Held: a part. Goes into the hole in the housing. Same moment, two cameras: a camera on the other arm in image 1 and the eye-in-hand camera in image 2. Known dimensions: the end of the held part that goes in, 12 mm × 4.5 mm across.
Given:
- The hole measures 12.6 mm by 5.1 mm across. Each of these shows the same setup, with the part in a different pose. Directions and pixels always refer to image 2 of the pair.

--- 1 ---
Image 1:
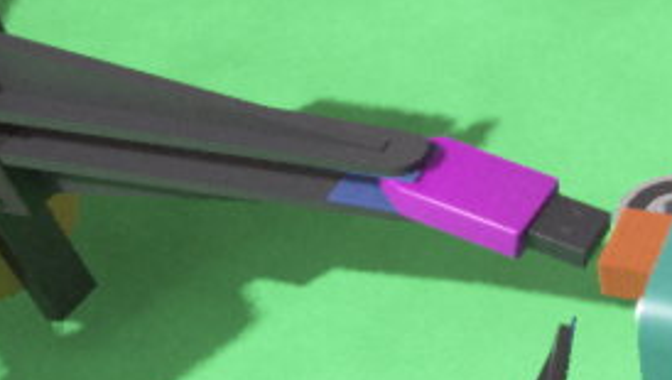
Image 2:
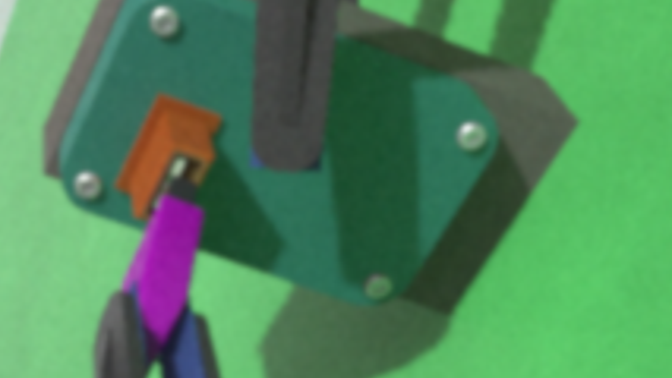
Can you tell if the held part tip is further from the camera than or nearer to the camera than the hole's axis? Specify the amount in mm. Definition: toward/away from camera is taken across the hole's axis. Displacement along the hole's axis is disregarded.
further, 1.6 mm
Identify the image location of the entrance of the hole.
(173,188)
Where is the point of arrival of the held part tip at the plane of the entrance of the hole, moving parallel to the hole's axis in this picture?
(170,197)

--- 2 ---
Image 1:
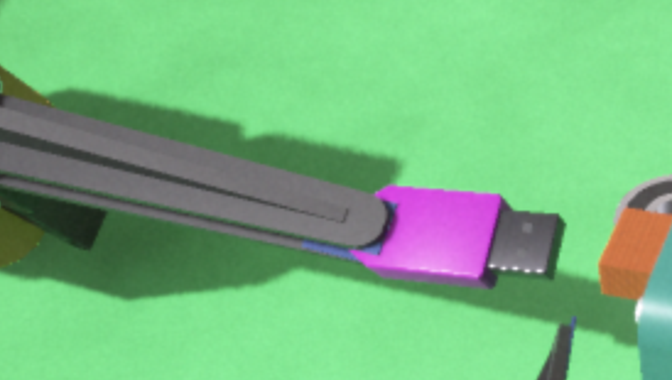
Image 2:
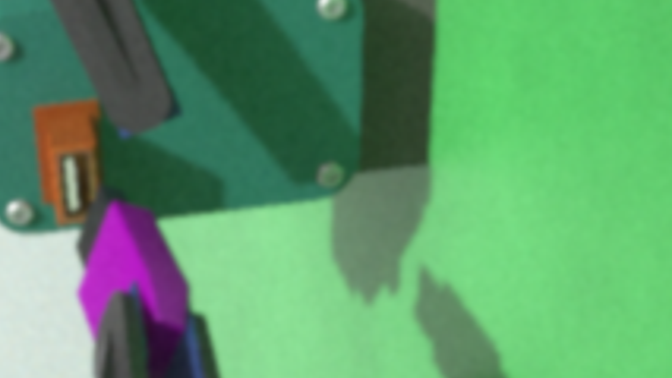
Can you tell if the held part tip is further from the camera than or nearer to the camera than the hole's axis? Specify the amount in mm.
further, 0.8 mm
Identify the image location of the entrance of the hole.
(76,186)
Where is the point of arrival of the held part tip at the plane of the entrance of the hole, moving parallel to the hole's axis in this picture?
(91,187)

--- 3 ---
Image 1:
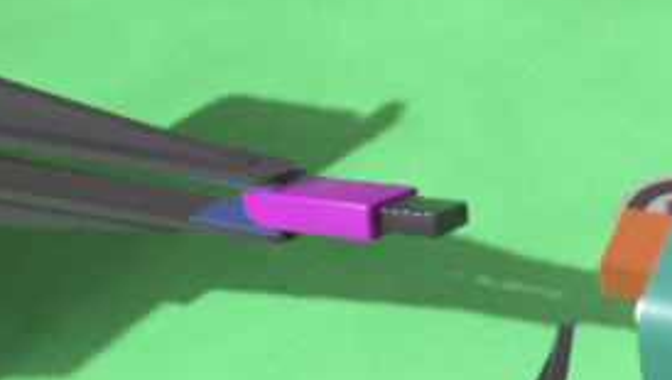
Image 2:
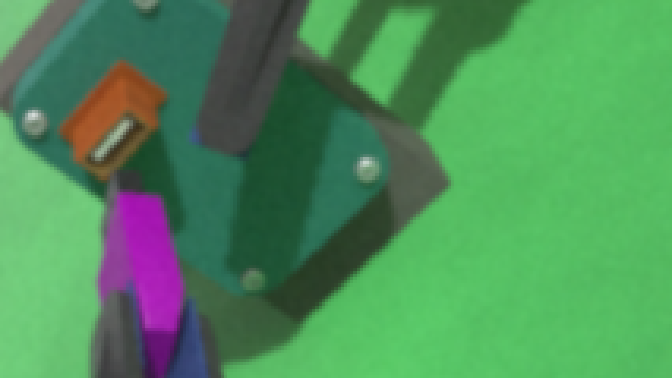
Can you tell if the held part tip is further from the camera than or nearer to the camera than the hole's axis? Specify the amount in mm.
nearer, 4.5 mm
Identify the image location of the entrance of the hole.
(115,144)
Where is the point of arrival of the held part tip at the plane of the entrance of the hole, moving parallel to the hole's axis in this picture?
(110,122)

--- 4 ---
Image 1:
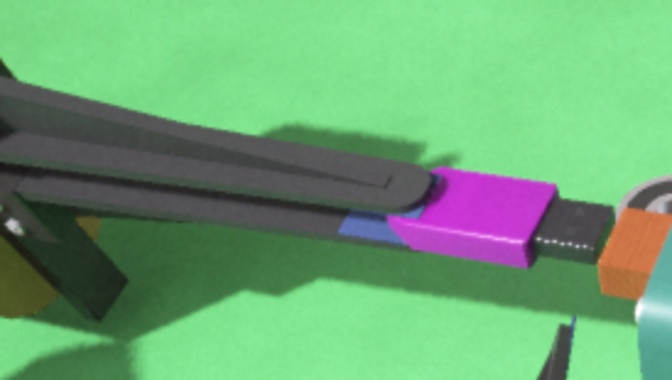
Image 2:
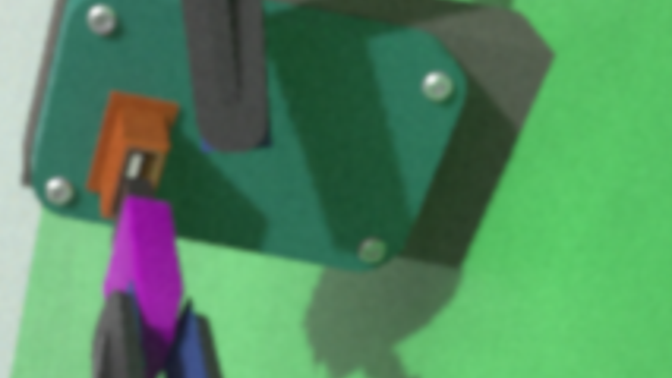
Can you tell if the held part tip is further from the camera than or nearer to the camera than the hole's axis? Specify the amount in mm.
further, 3.2 mm
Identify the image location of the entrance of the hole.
(135,184)
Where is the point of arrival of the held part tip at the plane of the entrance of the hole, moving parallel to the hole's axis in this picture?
(130,201)
